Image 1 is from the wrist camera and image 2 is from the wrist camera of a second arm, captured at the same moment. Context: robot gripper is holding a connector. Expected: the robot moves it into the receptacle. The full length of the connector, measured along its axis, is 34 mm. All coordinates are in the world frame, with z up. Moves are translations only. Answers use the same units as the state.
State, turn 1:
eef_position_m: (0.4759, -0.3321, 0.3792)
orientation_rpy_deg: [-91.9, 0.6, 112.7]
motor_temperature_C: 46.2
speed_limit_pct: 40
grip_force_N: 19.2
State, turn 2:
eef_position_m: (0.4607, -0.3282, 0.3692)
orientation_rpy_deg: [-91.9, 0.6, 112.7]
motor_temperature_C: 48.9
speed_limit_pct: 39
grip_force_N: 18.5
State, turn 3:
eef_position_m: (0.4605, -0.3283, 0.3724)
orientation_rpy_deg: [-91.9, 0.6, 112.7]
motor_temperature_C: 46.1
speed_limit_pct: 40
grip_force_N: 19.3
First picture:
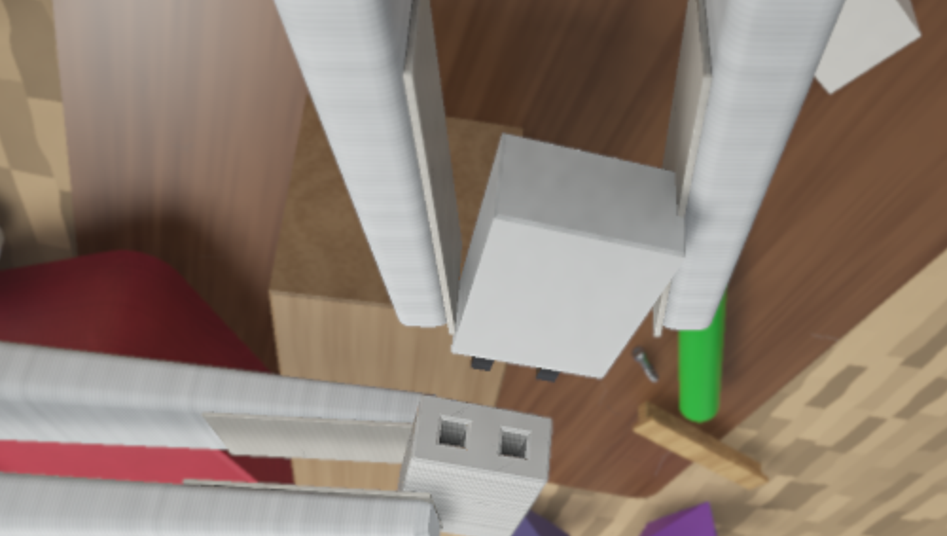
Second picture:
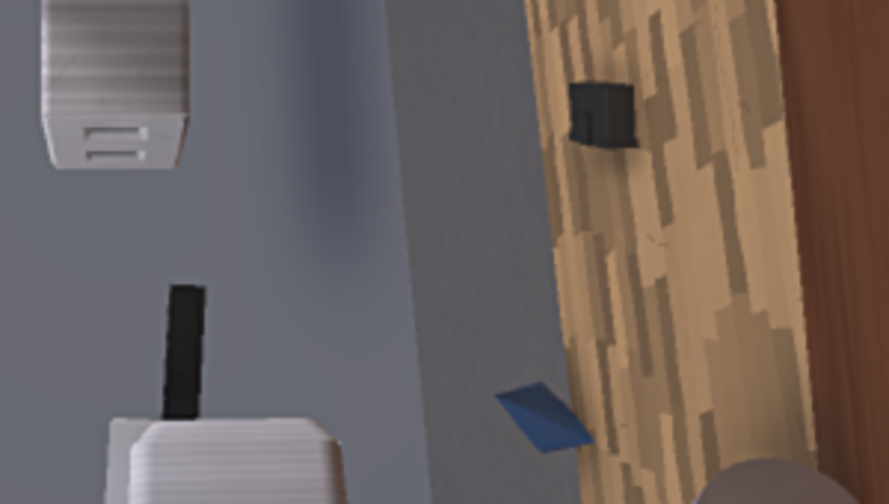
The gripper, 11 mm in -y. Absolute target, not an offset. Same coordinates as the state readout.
(0.4605, -0.3393, 0.3724)

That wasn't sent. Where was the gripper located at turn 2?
(0.4607, -0.3282, 0.3692)
